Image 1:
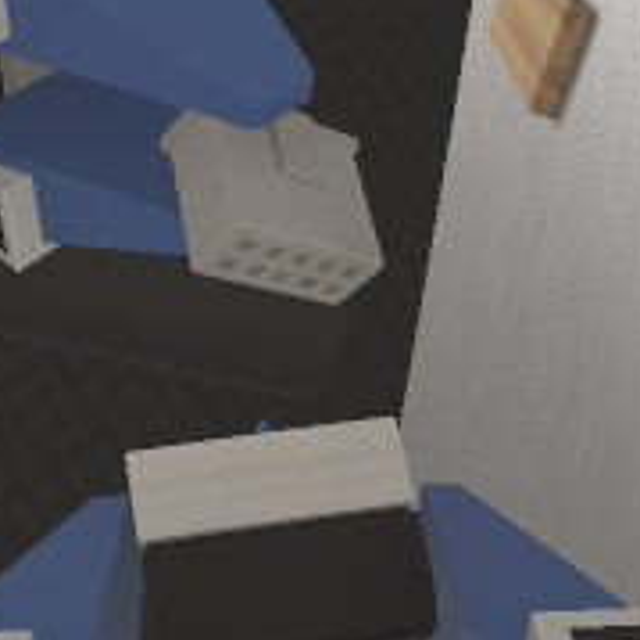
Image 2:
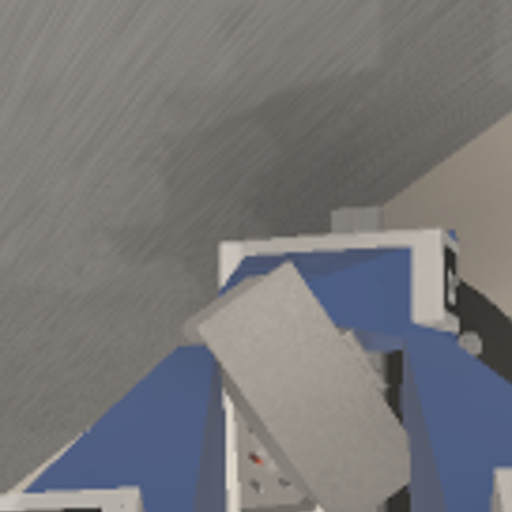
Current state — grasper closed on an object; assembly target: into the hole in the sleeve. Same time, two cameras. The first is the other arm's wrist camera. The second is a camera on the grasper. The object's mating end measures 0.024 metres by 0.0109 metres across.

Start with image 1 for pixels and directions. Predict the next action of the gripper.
Roll the object 32° clockwise, as seen from its back end. Shift the object 8.6 mm left and 6.4 mm to the near side. Then push it straight in.
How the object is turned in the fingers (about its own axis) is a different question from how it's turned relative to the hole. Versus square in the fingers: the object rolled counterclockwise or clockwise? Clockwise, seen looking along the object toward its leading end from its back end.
counterclockwise
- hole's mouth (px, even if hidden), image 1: (257, 464)
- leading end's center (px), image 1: (291, 268)
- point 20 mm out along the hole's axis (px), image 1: (228, 312)
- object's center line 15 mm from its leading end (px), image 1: (269, 177)
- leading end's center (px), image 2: (274, 382)
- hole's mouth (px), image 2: (274, 433)
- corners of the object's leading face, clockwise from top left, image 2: (177, 326), (253, 272), (366, 436), (294, 490)
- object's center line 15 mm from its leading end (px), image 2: (301, 393)
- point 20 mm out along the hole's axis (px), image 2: (303, 450)
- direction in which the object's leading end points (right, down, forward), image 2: [-0.19, -0.16, 0.97]
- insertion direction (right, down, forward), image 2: [-0.19, -0.16, 0.97]
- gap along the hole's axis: 28.4 mm
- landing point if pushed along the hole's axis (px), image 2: (236, 368)
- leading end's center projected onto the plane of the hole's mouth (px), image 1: (336, 470)
